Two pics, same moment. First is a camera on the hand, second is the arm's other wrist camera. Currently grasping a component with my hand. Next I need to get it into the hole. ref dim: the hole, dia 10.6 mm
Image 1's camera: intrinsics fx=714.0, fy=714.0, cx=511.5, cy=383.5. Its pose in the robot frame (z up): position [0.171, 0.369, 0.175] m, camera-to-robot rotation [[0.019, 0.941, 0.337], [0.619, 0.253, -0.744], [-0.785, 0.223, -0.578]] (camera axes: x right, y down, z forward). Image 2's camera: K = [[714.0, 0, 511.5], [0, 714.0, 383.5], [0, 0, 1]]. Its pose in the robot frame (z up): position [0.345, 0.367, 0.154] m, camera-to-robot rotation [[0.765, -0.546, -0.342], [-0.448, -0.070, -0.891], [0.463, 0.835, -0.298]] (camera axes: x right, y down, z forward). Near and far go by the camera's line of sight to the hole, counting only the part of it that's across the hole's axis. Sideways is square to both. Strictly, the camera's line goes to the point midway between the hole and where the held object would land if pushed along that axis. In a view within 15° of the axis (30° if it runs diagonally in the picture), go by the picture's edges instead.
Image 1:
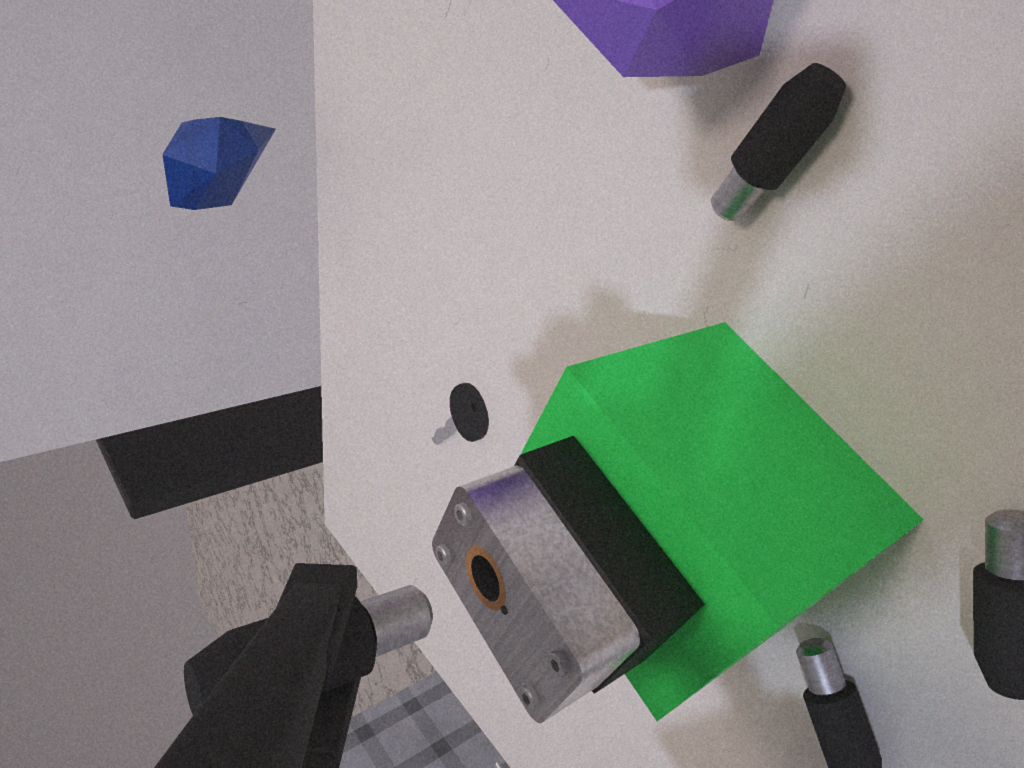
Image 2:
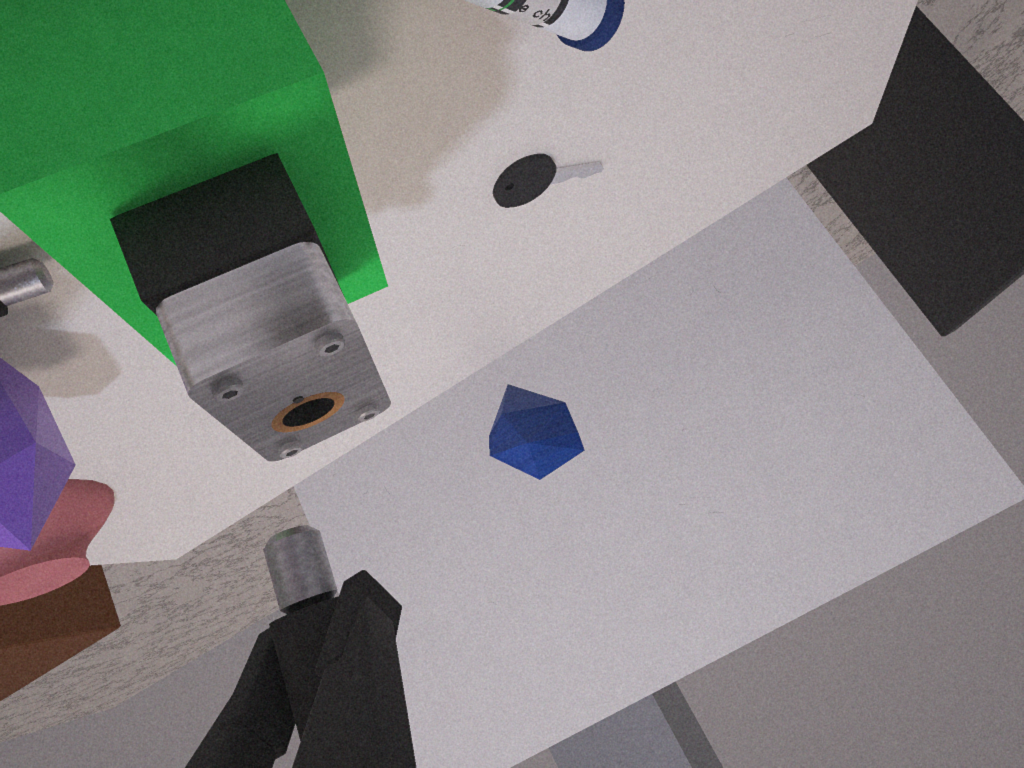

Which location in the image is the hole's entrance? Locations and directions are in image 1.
[485, 578]

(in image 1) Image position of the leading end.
[422, 609]

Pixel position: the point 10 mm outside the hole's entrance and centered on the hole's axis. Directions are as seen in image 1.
[447, 596]

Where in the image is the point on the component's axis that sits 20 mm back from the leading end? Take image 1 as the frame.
[323, 644]

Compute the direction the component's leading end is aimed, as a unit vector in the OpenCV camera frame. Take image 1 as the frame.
[0.77, -0.11, 0.63]

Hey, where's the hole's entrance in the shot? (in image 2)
[308, 412]

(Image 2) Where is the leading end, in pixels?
[289, 532]

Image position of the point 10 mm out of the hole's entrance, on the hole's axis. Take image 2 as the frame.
[328, 456]

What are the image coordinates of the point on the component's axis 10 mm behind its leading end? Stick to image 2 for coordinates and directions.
[305, 586]

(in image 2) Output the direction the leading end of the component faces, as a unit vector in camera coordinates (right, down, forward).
[-0.36, -0.89, 0.27]

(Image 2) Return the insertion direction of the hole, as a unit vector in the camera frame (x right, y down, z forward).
[-0.46, -0.83, 0.30]

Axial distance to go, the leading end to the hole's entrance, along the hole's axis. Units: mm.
21.1 mm

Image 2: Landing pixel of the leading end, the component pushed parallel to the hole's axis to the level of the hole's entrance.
[248, 431]

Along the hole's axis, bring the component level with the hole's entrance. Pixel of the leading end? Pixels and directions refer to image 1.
[510, 567]

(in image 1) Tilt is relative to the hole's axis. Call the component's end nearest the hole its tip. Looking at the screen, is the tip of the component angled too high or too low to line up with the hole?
Too low

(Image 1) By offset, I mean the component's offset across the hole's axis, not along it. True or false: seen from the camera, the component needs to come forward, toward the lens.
False

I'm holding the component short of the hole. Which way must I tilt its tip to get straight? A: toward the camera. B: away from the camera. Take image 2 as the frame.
B

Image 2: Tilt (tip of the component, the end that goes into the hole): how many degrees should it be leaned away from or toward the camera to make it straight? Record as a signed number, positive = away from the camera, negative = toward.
3.7°

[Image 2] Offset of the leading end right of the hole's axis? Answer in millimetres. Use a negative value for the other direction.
-11.6

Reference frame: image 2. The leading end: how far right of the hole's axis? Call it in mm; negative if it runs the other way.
-11.6
